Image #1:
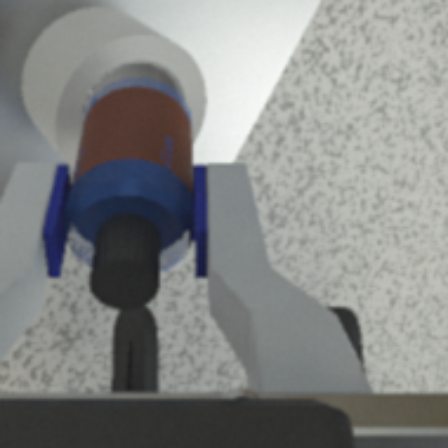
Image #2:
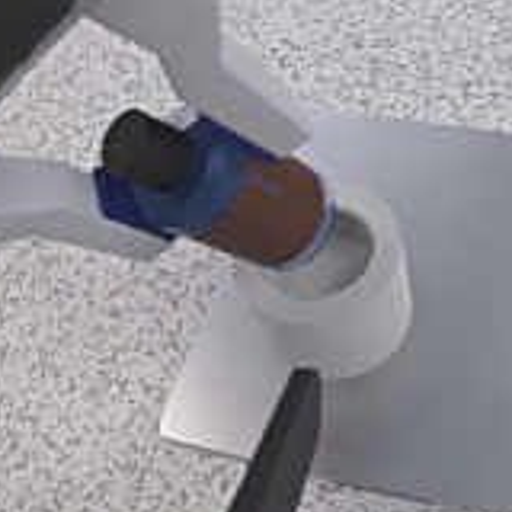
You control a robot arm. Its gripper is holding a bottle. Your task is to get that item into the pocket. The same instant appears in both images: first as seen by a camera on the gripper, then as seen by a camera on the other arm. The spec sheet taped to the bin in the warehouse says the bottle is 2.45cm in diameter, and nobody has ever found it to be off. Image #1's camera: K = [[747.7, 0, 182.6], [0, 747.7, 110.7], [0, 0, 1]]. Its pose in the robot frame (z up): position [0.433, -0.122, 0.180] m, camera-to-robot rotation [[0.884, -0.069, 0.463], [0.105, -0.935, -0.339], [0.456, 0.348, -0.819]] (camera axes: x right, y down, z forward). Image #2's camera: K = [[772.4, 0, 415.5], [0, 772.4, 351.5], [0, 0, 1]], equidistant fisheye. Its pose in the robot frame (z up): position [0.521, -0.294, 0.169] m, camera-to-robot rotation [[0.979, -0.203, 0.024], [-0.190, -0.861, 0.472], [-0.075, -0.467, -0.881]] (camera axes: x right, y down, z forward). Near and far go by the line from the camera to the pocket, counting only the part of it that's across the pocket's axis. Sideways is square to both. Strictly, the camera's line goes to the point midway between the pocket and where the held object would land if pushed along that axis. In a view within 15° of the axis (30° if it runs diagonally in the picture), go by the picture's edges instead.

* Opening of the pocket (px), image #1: [134, 114]
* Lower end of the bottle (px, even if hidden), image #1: [139, 118]
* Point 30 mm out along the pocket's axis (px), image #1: [192, 164]
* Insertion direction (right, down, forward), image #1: [-0.46, -0.35, 0.82]
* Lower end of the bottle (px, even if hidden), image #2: [294, 220]
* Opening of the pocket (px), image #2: [315, 248]
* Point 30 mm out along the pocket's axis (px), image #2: [288, 163]
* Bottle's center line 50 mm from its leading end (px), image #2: [133, 144]
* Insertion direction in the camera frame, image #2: [0.08, 0.47, 0.88]
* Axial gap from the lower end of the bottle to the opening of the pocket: 9 mm
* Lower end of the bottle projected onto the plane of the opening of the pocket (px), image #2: [301, 243]
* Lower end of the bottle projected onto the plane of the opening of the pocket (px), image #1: [124, 105]

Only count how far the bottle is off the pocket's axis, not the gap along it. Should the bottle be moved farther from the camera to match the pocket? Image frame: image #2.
No

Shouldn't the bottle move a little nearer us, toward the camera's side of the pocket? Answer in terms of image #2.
Yes

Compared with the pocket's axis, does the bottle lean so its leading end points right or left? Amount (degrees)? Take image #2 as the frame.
Right, 27 degrees

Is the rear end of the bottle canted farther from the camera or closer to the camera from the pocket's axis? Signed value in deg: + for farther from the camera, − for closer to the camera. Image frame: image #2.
-10

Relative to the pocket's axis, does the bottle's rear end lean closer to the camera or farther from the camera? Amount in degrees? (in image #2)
Closer, 10 degrees
